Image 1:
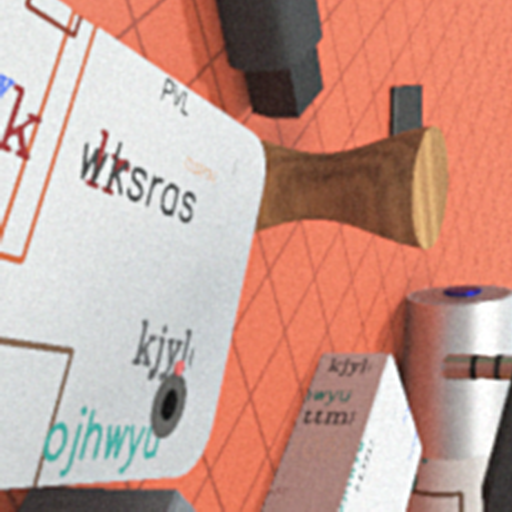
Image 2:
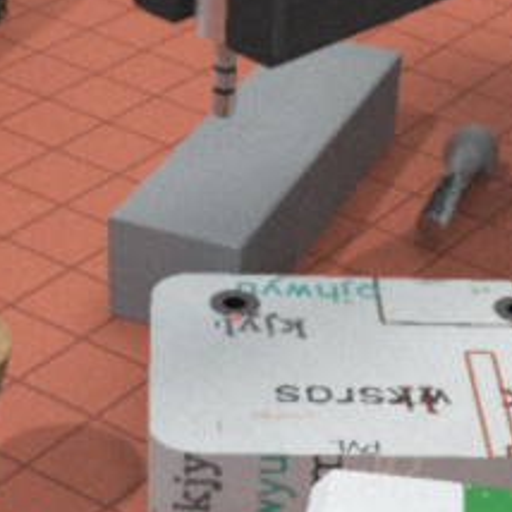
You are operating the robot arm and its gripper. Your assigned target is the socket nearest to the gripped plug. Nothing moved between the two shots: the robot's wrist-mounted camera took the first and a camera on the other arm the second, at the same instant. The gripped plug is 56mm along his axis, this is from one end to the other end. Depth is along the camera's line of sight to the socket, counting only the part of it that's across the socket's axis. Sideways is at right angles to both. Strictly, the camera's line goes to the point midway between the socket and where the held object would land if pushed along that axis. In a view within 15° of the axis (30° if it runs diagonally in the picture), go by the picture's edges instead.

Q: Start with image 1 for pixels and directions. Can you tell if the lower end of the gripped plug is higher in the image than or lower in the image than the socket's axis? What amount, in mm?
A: higher, 5.4 mm
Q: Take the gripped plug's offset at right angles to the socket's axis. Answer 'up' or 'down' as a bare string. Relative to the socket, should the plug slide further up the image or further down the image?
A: down
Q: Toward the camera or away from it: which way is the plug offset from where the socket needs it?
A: Away
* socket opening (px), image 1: (169, 404)
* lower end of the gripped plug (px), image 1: (443, 366)
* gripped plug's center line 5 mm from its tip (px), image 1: (477, 367)
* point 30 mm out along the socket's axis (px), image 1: (380, 406)
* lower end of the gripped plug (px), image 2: (223, 115)
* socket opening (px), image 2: (234, 303)
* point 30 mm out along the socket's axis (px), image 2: (242, 142)
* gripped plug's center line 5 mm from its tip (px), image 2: (224, 85)
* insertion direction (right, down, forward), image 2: [-0.08, 0.81, 0.58]
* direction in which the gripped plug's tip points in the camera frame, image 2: [-0.08, 0.81, 0.58]
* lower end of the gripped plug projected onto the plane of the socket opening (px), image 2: (215, 320)
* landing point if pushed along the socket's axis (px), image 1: (190, 364)
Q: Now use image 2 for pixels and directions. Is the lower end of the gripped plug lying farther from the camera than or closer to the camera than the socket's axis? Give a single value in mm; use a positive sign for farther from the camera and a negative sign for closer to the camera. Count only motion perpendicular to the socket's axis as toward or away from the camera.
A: -5.7
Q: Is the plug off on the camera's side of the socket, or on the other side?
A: the camera's side
